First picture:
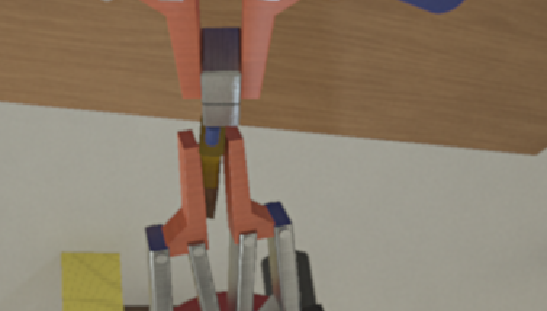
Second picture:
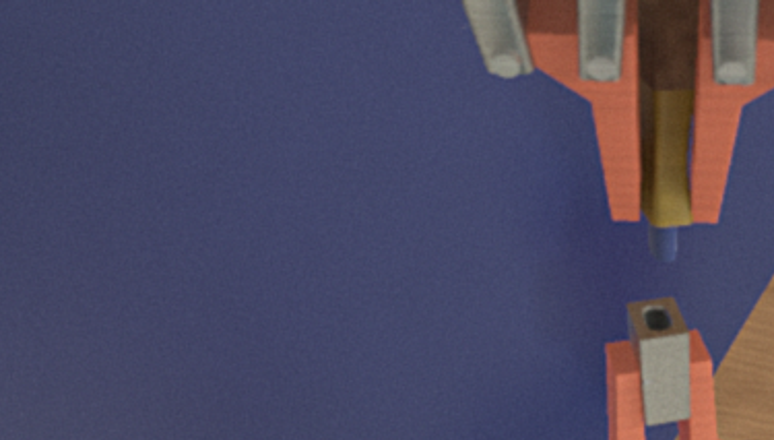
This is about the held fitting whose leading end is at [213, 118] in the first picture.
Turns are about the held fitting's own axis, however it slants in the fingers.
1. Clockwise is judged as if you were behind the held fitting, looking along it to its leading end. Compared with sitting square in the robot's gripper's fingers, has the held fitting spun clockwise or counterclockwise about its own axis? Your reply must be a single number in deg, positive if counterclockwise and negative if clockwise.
+17.1
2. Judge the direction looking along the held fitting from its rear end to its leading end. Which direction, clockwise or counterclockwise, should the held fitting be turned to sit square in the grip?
Clockwise
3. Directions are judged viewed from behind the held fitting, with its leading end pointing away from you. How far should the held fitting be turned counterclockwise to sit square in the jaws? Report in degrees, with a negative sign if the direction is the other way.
-17.1
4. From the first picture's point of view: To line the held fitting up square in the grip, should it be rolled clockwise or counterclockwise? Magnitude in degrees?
Counterclockwise, 17.1 degrees
